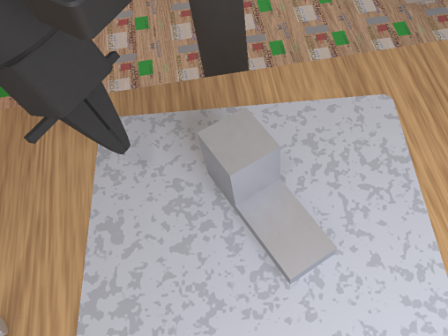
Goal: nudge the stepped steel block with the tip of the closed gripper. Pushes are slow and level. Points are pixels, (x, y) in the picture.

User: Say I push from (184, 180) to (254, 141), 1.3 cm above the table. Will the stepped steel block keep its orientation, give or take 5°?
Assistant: No
